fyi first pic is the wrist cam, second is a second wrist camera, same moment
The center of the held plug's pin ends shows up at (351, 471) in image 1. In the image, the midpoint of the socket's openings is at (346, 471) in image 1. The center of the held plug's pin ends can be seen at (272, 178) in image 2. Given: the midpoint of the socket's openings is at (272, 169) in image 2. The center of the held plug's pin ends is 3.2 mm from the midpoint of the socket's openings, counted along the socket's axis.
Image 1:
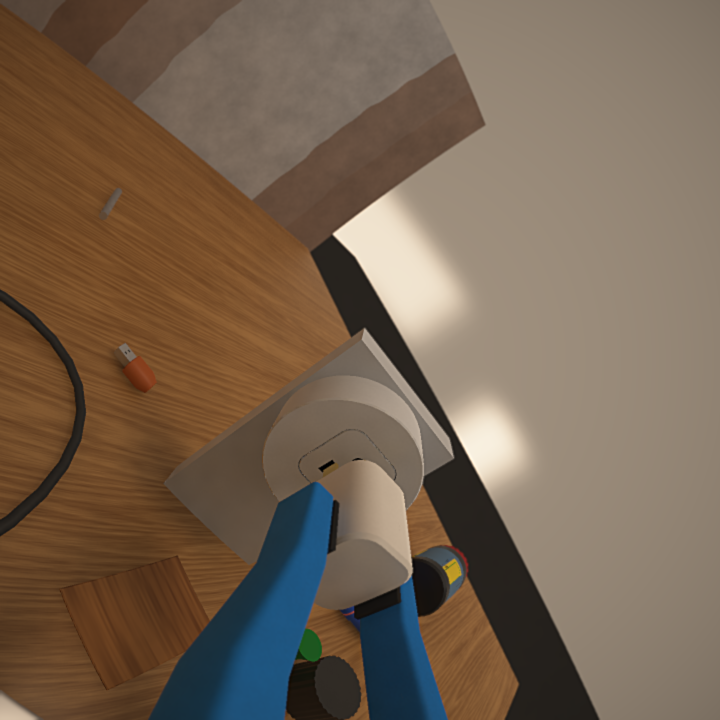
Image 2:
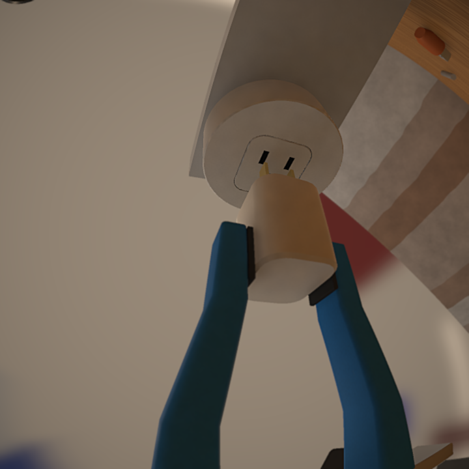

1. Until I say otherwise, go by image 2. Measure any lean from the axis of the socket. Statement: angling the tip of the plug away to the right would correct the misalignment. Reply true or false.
false
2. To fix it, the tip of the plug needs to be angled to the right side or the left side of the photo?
It needs to be angled to the left side.
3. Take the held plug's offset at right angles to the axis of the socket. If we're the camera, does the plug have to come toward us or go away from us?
toward us
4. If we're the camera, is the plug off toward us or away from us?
away from us
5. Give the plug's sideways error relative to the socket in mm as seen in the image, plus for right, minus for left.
-1.3 mm
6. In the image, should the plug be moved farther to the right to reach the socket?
Yes
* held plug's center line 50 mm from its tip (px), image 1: (346, 568)
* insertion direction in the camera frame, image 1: [0.08, -0.33, 0.94]
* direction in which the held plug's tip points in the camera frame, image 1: [0.01, -0.36, 0.93]
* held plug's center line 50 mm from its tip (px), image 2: (284, 275)
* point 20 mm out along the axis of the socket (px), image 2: (280, 199)
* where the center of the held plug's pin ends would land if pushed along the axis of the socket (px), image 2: (270, 174)
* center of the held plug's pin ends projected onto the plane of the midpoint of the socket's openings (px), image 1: (352, 466)
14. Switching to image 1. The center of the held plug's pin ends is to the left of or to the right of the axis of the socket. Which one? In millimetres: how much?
right, 1.8 mm
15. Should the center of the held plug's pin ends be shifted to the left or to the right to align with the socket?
left
